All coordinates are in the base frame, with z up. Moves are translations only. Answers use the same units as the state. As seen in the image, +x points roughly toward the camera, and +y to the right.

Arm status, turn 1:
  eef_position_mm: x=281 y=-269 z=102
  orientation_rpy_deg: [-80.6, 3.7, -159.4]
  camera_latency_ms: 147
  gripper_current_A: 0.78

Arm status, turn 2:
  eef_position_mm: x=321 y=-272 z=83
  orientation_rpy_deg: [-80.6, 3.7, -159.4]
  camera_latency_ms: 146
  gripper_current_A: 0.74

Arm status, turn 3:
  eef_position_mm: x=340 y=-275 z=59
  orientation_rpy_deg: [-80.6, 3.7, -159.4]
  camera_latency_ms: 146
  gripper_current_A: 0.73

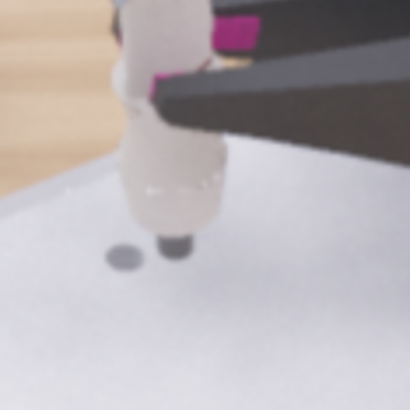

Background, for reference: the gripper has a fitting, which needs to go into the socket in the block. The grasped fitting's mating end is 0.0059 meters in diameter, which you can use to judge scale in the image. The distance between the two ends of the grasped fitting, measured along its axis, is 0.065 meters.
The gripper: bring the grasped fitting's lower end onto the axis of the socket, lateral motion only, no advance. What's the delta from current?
x=-2 y=-8 z=0
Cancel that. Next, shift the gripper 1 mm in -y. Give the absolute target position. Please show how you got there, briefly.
Now at x=340 y=-275 z=59
Move by x=0 y=-1 z=0
x: 340 + 0 = 340
y: -275 - 1 = -276
z: 59 + 0 = 59
Final answer: x=340 y=-276 z=59
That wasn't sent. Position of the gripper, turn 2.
x=321 y=-272 z=83
